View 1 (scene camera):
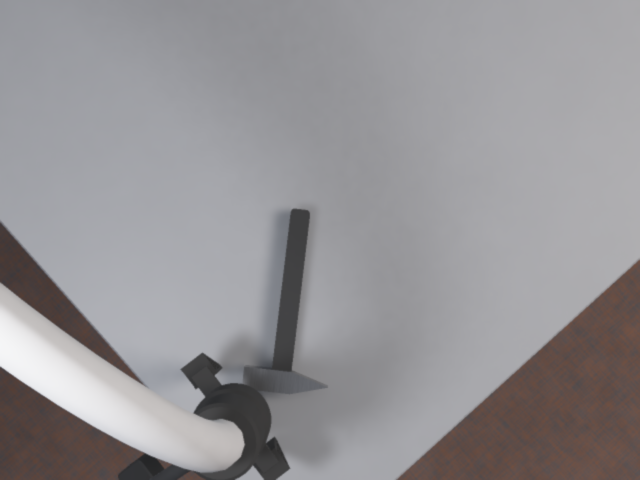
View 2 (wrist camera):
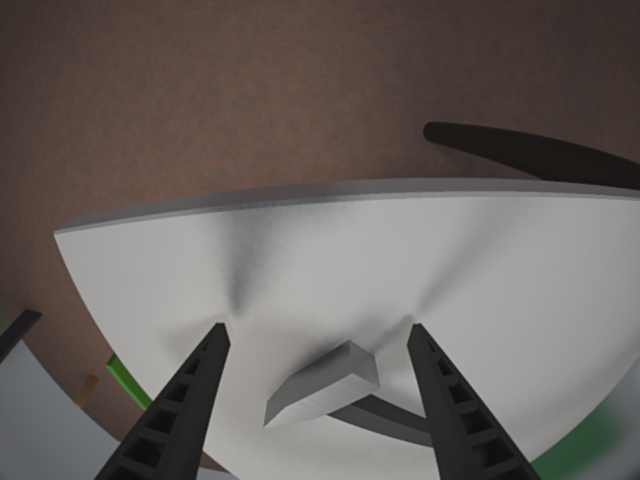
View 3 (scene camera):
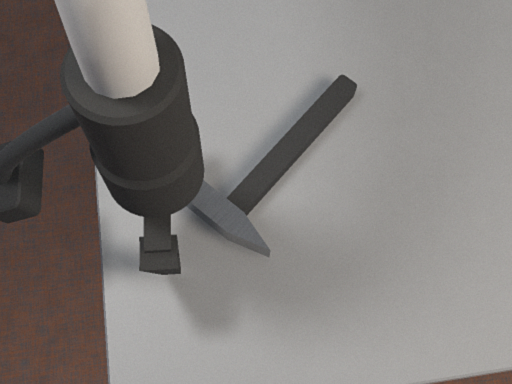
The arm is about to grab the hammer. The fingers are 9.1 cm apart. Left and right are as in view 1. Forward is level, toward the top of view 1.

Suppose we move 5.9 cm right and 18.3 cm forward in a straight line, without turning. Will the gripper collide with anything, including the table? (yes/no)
yes
